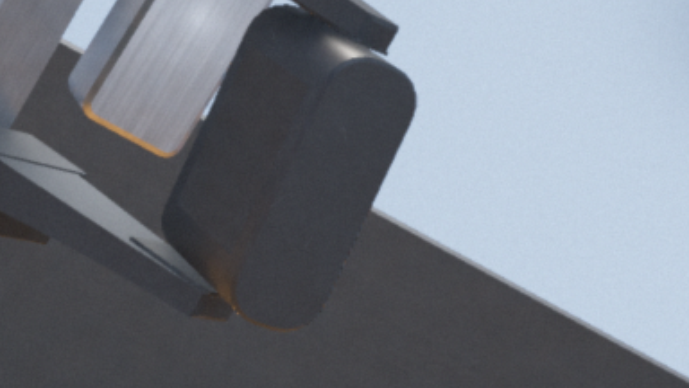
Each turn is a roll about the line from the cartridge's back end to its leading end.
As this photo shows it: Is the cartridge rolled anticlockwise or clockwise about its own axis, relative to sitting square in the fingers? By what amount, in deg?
anticlockwise, 5 degrees
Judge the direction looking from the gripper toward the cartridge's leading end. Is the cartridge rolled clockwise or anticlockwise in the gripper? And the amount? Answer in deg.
clockwise, 5 degrees
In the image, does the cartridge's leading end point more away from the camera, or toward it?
toward
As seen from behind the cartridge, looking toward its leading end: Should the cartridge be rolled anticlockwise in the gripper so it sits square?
yes
